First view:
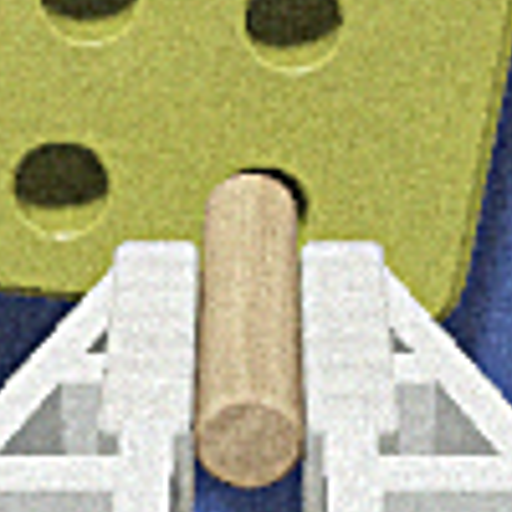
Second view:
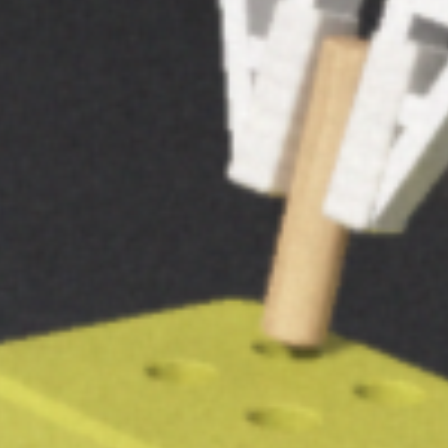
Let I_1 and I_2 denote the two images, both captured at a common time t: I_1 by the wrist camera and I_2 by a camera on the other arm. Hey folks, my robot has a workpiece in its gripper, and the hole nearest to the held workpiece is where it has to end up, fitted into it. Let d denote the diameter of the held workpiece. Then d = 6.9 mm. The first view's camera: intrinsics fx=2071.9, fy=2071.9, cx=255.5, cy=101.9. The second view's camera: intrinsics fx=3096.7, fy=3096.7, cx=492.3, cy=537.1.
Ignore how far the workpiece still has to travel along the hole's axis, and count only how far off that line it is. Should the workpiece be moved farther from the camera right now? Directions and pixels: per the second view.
Yes

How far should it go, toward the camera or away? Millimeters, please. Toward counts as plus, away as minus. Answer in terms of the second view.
-1 mm

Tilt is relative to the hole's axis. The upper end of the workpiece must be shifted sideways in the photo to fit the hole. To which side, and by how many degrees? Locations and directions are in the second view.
Left, 6.6°

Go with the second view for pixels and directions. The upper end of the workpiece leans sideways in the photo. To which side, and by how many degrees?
Right, 6.6°

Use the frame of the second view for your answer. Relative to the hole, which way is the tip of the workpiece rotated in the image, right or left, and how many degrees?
Left, 6.6 degrees

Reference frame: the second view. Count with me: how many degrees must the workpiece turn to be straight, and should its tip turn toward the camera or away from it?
2.6 degrees, away from the camera.

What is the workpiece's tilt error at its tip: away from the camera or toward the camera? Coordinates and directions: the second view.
The tip is off by 2.6° toward the camera.

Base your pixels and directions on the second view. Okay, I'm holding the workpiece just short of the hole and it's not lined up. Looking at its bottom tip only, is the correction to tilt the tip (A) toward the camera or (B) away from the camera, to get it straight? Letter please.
B
